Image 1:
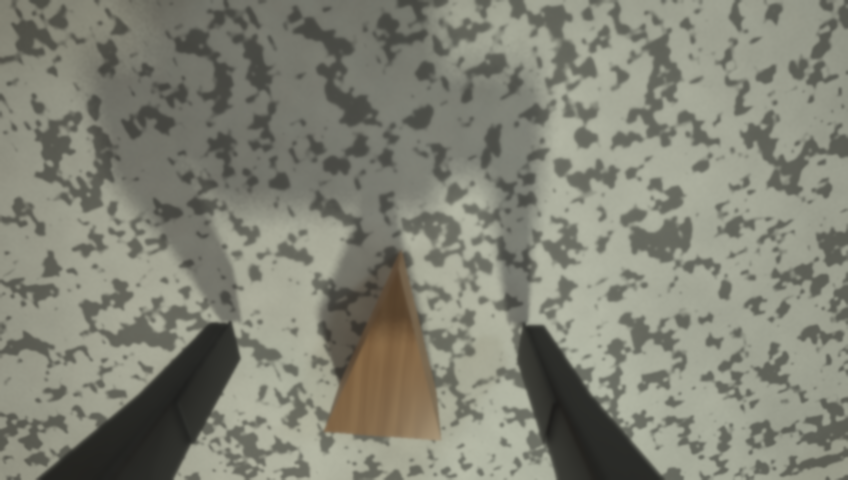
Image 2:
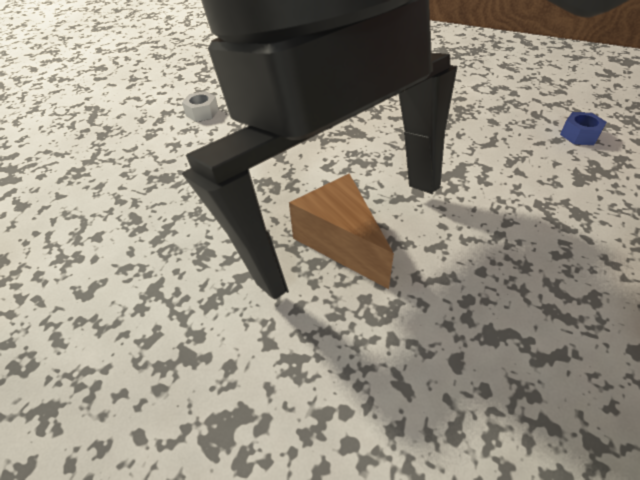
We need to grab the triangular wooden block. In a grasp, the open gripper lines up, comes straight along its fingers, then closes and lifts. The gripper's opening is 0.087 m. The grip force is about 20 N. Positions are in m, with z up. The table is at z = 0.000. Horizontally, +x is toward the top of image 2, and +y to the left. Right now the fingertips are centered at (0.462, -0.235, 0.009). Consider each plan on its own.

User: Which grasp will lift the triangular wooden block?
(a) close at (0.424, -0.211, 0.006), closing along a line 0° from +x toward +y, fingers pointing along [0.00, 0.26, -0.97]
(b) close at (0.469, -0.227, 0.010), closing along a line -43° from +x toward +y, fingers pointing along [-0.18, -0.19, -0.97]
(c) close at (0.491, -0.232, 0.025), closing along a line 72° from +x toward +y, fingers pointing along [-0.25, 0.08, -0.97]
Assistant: (b)

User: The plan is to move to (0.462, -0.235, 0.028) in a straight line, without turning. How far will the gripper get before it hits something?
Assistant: All the way

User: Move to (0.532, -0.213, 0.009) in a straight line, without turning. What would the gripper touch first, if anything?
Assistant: Nothing

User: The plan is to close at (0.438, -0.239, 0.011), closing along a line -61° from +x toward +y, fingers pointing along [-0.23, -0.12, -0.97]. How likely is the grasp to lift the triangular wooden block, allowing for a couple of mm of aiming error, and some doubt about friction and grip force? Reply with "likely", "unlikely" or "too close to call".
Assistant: likely

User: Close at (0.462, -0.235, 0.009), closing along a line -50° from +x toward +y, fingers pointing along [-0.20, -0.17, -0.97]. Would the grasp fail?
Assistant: No.

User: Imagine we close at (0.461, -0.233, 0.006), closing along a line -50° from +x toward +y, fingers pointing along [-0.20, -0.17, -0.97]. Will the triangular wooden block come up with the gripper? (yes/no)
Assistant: yes

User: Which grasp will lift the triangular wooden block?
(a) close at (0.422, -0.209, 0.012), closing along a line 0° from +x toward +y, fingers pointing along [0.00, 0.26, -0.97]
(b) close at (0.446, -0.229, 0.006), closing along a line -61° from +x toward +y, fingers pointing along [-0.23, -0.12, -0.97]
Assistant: (b)

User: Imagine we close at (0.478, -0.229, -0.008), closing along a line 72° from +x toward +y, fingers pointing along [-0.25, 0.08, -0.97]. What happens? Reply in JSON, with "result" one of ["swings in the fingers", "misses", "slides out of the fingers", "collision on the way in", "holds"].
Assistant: {"result": "collision on the way in"}
